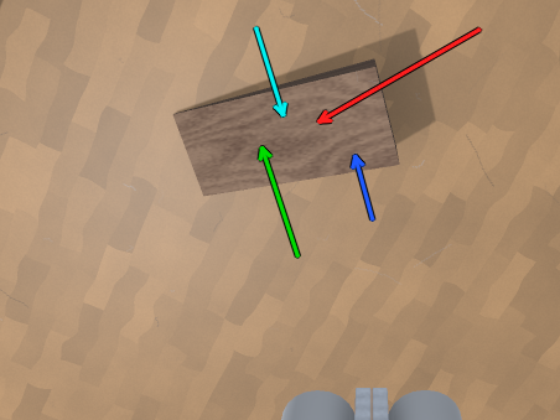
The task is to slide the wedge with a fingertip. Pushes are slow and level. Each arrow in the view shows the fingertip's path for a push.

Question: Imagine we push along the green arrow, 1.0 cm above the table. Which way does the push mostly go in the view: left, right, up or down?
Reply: up

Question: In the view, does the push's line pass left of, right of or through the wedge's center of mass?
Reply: Left of it

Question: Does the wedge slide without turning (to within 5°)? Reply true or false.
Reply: false
